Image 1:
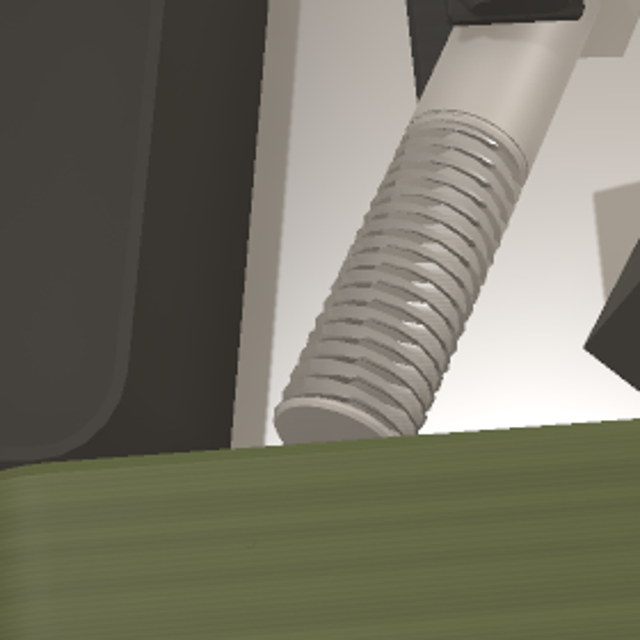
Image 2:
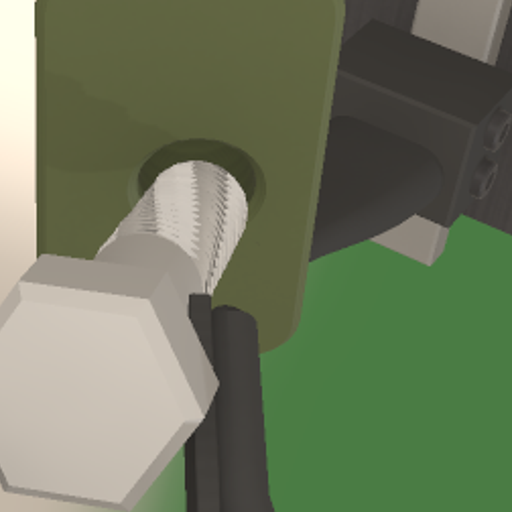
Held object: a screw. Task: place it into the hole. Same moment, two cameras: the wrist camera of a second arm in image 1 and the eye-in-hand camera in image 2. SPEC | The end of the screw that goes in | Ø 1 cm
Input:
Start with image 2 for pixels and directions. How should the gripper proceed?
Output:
Swing the screw's tail end 10 degrees to the right and 29 degrees further from the camera, pivoting on its tip. Then push it straight in.
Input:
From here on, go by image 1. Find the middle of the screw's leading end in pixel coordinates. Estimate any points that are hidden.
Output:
x=337, y=446
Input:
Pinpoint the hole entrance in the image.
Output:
x=339, y=483
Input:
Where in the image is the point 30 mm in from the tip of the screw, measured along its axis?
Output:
x=480, y=122
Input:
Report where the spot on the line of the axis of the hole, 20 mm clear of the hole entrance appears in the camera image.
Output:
x=312, y=207
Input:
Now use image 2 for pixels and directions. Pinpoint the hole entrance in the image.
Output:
x=196, y=191
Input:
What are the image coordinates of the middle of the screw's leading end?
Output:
x=197, y=209
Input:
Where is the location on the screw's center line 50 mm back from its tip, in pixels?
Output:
x=79, y=391
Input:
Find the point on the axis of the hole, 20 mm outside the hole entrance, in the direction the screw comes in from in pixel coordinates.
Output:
x=203, y=344
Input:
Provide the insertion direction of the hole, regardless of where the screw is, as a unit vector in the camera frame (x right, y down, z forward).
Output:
[-0.01, -0.71, 0.70]
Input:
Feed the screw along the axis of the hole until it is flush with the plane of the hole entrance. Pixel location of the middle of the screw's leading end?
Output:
x=197, y=190
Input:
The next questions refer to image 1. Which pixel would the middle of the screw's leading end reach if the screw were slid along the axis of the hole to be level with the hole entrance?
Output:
x=340, y=483
